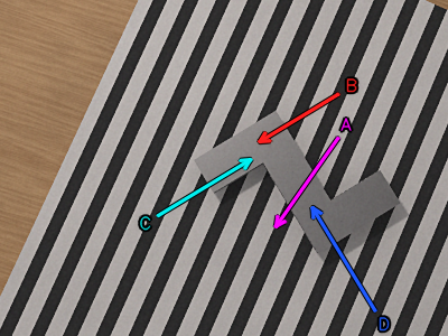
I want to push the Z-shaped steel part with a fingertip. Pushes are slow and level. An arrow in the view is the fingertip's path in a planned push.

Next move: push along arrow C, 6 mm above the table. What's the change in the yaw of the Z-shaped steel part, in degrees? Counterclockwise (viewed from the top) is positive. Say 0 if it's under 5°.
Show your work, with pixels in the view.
The push goes from [158, 215] to [250, 159].
In the view, it goes mostly right.
The center of mass is at [296, 181].
The push's line passes above the center of mass.
Pushing right, above the center of mass, turns it clockwise.
Answer: -22
